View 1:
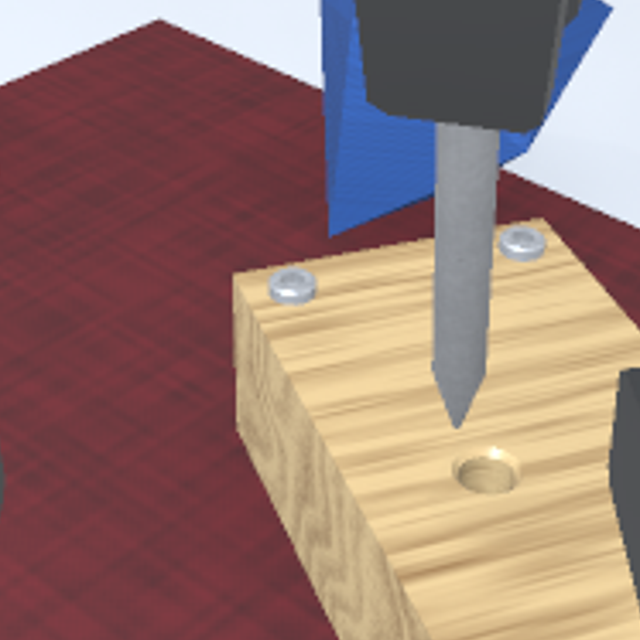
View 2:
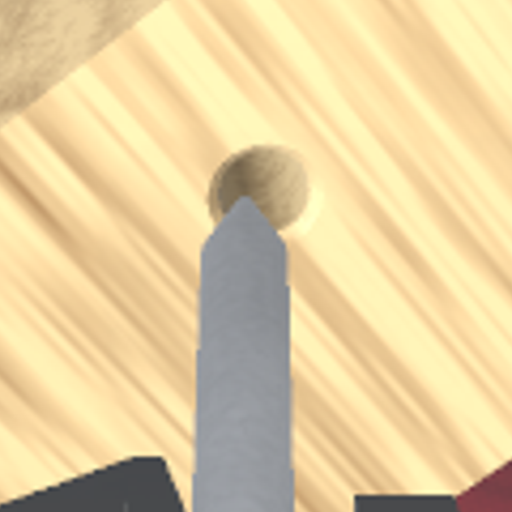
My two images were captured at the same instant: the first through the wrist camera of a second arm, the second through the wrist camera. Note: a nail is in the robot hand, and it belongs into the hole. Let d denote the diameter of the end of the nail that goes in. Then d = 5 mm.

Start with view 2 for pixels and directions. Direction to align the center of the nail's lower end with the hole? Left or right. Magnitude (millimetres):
right, 1.3 mm

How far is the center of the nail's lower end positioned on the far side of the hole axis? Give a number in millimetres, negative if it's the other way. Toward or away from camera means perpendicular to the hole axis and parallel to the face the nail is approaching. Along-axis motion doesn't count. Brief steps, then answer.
View 2: tip at (244, 201), hole at (265, 197)
View 1: tip at (456, 426), hole at (487, 470)
Let g be the gap along the axis, d the offset away from view 2's camera, and s the offset to the right in view 2
s ≈ -1.3 mm
In view 2 it looks -0.1 mm out along the axis: 0.47 g + 0.88 d + 0.01 s = -0.1
In view 1 it looks 3.9 mm out along the axis: 0.75 g + 0.05 d + 0.66 s = 3.9
Solving: g = 6.6 mm, d = -3.6 mm
So: -3.6

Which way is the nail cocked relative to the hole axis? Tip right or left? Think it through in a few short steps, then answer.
Tip at (244, 201)
30 mm back along its center line: (243, 467)
If it were straight, that would be at (312, 478)
The difference has a component of 64.1 px left
At about 20.06 px/mm, that's 64.1 / 20.06 = 3.2 mm
Its tail end leans asin(3.2 / 30) = 6° that way, so its tip points right
So: right

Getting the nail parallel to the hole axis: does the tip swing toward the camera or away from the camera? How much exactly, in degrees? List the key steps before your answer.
If it were straight, the nail would be seen about 28° from end-on
It's seen about 26° from end-on
Its tail end leans 28 - 26 = 2° toward the camera, so its tip points away from the camera
So: toward, 2°
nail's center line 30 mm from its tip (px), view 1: (466, 167)
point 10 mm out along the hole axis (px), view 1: (497, 392)
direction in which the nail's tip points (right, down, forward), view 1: [0.02, 0.67, 0.74]
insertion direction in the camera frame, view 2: [-0.14, -0.60, 0.79]
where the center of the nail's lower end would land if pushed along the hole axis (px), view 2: (232, 151)
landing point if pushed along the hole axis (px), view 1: (451, 476)

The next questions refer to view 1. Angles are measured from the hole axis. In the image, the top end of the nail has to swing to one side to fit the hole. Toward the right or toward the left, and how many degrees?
Toward the right, 2°

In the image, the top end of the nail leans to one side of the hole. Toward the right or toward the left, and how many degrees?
Toward the left, 2°

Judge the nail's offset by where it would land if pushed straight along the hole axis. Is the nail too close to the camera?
Yes.

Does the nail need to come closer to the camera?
No.

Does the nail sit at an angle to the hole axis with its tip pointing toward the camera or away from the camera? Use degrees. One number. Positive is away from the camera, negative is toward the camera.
6
